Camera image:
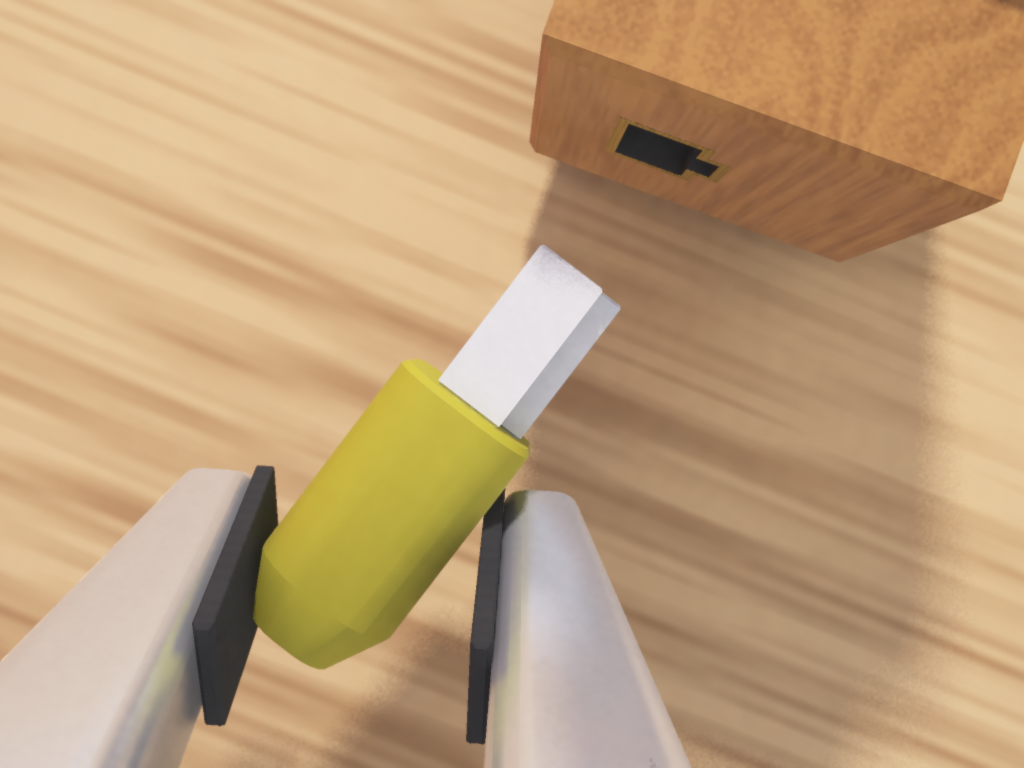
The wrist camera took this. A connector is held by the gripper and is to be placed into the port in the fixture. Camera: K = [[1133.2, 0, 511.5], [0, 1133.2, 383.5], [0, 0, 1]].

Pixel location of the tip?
(572, 271)
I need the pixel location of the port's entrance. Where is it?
(656, 150)
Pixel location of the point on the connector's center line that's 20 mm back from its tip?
(438, 446)
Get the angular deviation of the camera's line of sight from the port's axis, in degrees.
76
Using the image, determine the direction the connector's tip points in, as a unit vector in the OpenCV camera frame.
[0.61, -0.79, -0.05]
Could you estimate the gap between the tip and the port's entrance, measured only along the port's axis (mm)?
13
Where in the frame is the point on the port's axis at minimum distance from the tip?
(607, 285)
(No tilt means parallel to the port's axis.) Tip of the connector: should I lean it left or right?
Left.
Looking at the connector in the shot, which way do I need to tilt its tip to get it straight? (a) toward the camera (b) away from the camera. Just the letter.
b
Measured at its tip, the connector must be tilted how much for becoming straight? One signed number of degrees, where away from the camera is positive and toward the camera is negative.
+3°
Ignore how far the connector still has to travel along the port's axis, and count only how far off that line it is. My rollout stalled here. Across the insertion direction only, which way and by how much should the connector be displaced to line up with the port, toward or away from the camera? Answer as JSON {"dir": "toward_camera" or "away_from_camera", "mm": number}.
{"dir": "away_from_camera", "mm": 1}
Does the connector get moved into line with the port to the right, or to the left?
right
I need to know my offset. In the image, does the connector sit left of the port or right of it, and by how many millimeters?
Left of it, 3 mm
